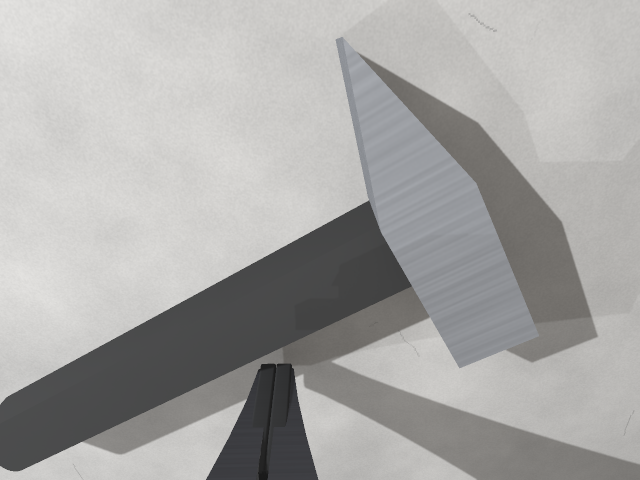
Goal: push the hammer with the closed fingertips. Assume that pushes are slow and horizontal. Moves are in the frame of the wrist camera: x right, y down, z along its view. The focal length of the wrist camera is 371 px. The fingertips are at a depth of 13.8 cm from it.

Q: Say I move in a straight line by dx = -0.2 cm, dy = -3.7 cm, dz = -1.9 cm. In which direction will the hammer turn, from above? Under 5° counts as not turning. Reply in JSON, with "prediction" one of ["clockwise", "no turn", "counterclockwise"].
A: {"prediction": "clockwise"}

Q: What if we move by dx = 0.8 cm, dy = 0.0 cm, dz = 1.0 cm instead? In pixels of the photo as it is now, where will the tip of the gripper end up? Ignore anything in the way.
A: (300, 367)
